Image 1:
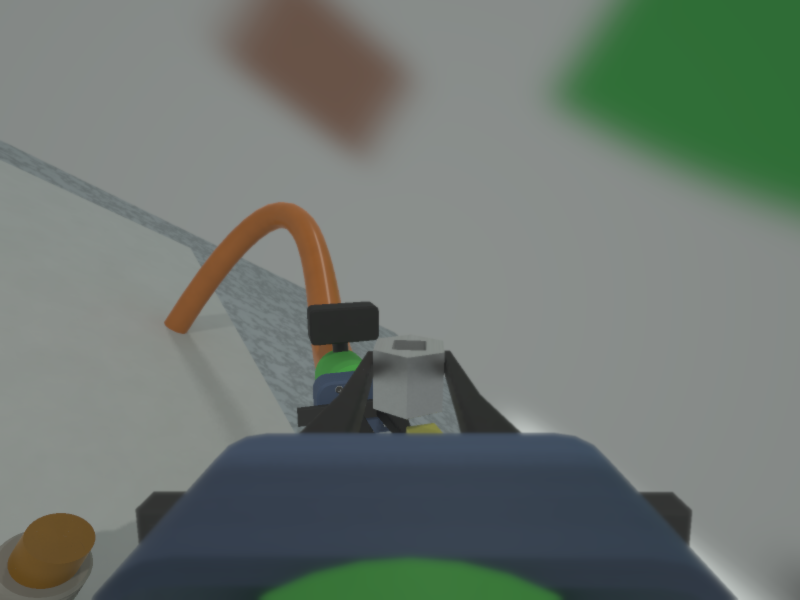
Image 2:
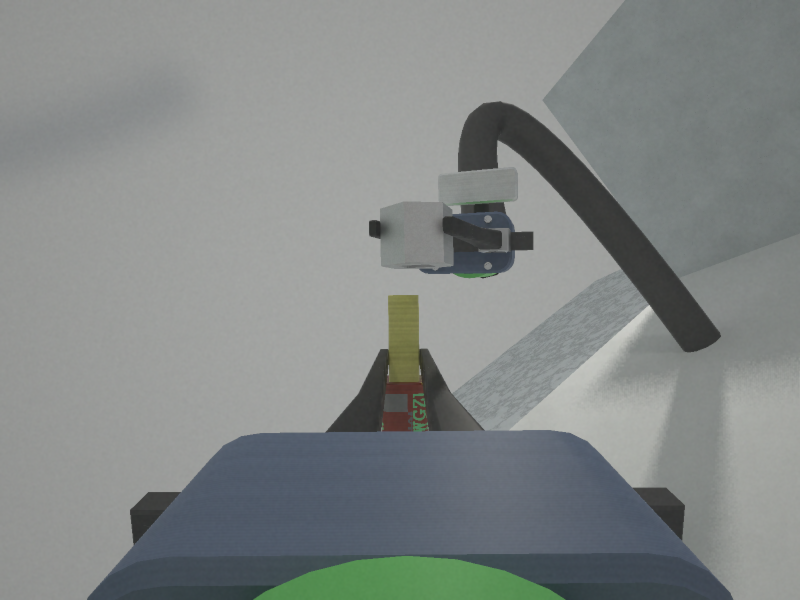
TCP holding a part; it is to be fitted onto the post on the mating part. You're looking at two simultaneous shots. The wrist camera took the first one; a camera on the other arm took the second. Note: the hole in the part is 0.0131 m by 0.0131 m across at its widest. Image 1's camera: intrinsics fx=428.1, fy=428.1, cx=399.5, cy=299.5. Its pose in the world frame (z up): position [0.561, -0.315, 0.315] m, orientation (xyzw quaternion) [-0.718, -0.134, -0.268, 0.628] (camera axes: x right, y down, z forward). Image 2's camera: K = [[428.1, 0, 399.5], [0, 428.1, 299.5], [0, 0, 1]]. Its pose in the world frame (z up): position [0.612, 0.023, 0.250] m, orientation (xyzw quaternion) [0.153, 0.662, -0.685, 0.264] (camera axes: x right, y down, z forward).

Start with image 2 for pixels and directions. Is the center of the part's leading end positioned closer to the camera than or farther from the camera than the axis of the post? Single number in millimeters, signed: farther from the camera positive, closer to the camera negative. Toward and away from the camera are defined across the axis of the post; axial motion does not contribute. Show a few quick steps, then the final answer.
Image 2: leading end at x=417, y=266, post at x=403, y=295
Image 1: leading end at x=408, y=402, post at x=425, y=431
Let g be the gap along the axis, d the offset away from image 2's camera, and s the offset to the right in image 2
s ≈ 6.3 mm
In image 2 it looks 11.9 mm out along the axis: 1.0 g = 11.9
In image 1 it looks 11.2 mm out along the axis: 0.89 g - 0.43 d - 0.16 s = 11.2
Solving: g = 11.9 mm, d = -3.8 mm
Answer: -3.8

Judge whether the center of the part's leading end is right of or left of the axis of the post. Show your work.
Leading end at x=417, y=266, post at x=403, y=295
Gap along the axis ≈ 11.9 mm
Pushed straight on, it lands at x=418, y=294
Its miss has a component of 14.8 px right
Scale that way ≈ 2.37 px/mm
Offset = 14.8 / 2.37 = 6.2 mm
Answer: Right

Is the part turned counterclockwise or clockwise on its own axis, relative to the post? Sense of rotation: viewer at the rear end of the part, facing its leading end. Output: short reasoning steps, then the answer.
Across its leading end, its midline runs from x=388, y=267 to x=449, y=264
Matched to the post, that would run from x=385, y=267 to x=449, y=265
So it's rolled about 21° clockwise
Answer: Clockwise
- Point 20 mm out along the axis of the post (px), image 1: x=426, y=384
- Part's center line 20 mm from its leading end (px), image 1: x=409, y=354
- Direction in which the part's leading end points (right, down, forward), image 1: [-0.02, 0.98, 0.19]
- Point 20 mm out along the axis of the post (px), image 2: x=402, y=248
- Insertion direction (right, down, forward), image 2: [0.01, 1.00, 0.01]
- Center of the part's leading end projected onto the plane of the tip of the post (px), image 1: x=408, y=429

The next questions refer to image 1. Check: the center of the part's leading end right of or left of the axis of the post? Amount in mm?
Left, 7.1 mm

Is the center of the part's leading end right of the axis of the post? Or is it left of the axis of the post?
Left
